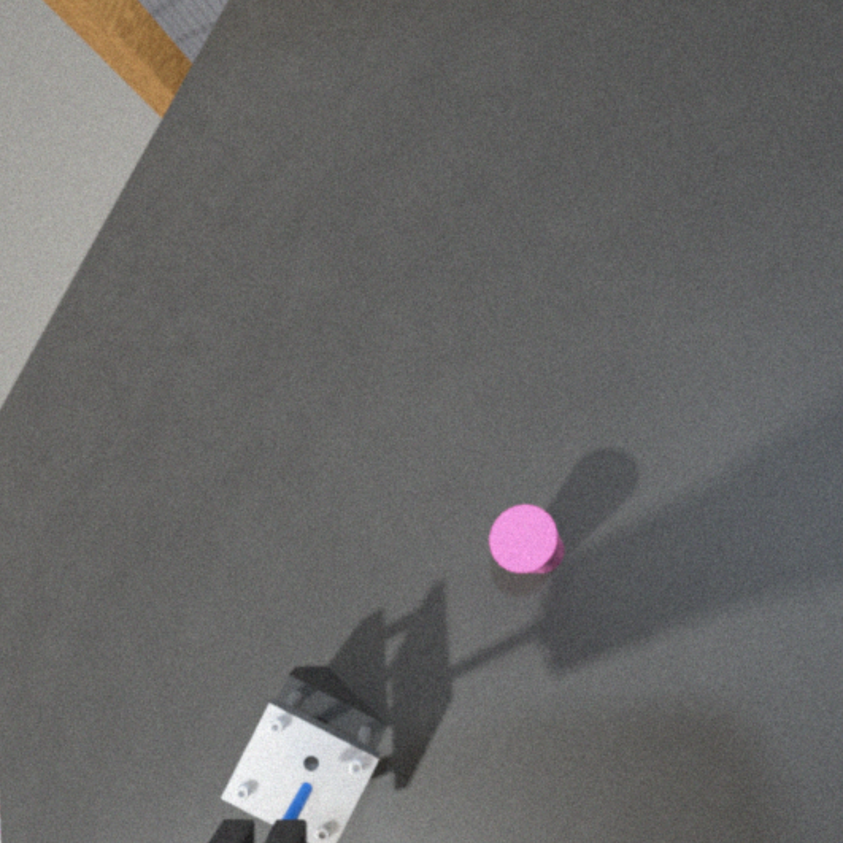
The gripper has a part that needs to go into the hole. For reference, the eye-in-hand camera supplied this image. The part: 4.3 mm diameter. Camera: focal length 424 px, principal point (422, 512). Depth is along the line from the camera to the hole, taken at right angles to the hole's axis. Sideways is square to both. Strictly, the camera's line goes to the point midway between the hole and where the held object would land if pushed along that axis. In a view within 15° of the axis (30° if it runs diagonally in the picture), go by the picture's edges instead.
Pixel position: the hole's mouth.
(311, 763)

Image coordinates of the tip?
(307, 787)

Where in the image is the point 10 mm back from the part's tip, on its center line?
(295, 808)

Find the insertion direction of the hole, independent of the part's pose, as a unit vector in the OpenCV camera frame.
[0.00, 0.00, 1.00]

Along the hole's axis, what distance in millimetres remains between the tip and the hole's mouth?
5 mm

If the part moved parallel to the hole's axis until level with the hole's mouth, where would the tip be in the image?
(310, 778)

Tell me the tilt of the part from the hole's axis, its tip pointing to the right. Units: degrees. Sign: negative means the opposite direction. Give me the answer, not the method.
4

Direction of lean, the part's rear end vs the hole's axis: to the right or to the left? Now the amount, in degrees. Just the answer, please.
Left, 4°

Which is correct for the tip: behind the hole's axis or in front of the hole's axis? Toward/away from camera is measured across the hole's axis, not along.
Behind

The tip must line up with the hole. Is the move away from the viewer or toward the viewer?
Toward
